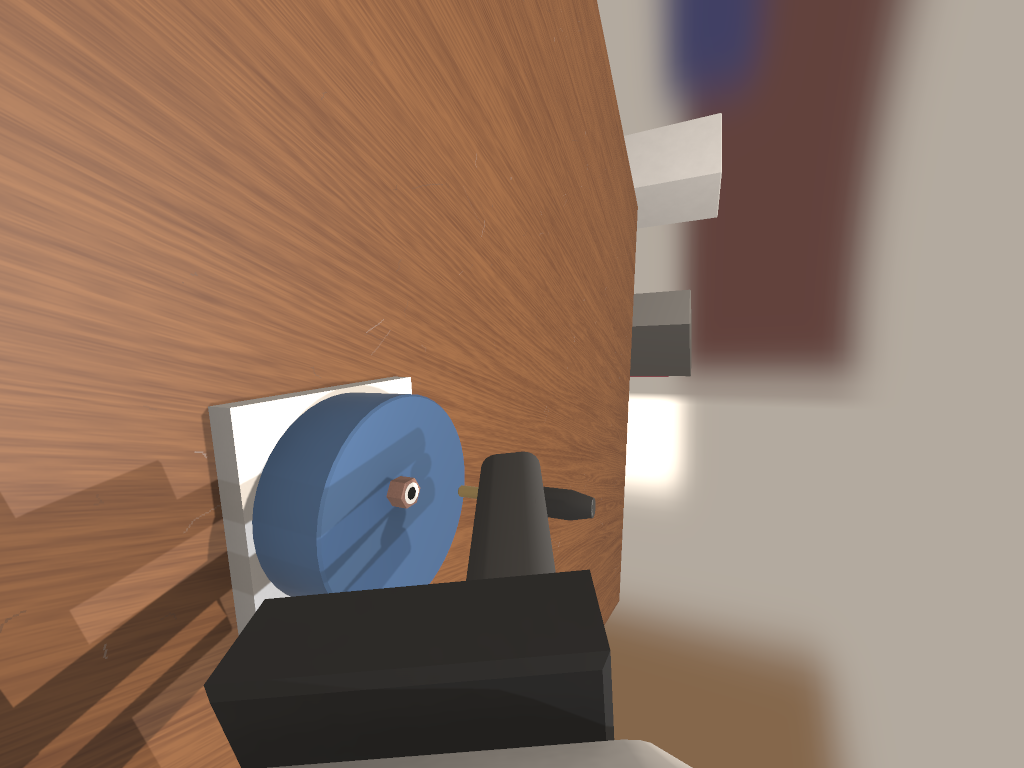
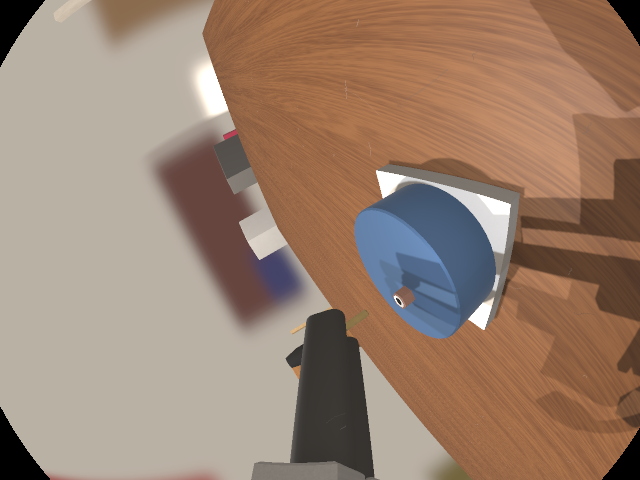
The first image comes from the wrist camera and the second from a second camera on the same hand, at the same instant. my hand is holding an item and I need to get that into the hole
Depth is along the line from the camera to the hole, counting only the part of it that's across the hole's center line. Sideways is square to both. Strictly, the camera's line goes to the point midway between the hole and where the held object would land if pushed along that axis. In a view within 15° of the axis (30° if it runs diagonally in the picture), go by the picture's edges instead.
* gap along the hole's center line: 0.016 m
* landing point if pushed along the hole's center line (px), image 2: (390, 295)
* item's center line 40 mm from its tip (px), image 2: (301, 355)
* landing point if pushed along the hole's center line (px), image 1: (423, 485)
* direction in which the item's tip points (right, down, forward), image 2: [0.83, -0.50, 0.23]
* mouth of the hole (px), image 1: (411, 493)

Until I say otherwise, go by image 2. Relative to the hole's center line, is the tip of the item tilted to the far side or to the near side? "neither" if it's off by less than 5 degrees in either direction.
neither
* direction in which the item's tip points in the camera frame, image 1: [-0.91, 0.00, 0.42]
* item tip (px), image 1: (459, 490)
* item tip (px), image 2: (367, 312)
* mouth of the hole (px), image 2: (398, 301)

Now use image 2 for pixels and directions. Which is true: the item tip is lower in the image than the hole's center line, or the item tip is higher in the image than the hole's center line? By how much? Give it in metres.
higher, 0.005 m

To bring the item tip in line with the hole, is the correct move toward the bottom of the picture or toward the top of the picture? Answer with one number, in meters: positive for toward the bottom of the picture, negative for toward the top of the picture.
0.005
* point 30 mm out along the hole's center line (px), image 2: (351, 335)

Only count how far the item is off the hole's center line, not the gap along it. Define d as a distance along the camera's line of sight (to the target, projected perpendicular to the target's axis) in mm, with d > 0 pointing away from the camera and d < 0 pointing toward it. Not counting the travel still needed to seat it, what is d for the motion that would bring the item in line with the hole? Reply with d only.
-4

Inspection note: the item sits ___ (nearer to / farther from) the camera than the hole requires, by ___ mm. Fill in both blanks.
Farther from, 4 mm
